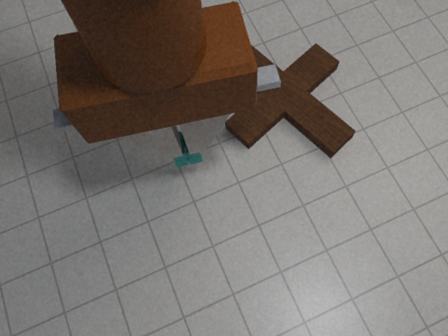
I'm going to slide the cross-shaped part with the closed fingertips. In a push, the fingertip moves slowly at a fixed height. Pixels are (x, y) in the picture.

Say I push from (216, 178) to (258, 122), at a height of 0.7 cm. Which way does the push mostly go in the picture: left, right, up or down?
up

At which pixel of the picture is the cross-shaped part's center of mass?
(283, 94)

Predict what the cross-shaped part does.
It slides along with almost no turn.
